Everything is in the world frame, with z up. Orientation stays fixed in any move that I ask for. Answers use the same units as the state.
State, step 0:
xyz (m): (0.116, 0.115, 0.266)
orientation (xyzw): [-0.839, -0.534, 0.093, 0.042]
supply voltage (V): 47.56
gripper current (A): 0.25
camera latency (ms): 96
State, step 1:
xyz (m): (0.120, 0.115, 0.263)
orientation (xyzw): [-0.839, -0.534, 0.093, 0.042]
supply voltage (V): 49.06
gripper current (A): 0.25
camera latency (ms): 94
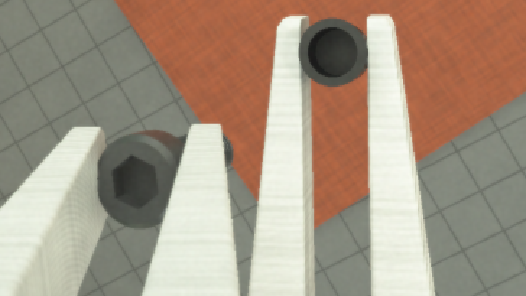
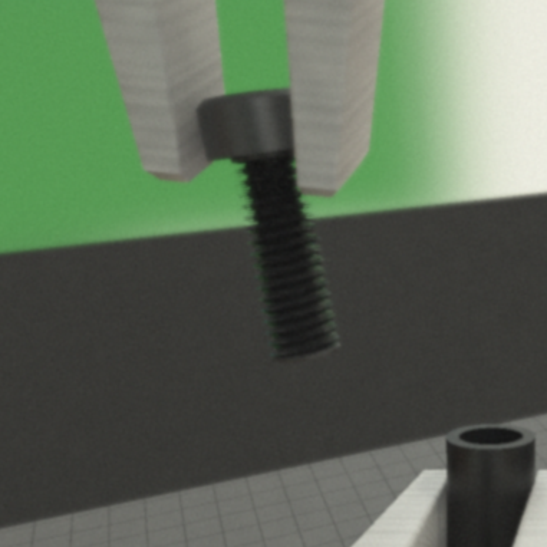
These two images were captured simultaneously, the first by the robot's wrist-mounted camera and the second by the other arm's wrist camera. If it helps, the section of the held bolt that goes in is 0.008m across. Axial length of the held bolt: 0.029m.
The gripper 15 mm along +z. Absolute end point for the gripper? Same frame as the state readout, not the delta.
(0.120, 0.115, 0.278)

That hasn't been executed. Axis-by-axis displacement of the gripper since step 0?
(0.004, 0.000, -0.003)

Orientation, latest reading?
[-0.839, -0.534, 0.093, 0.042]
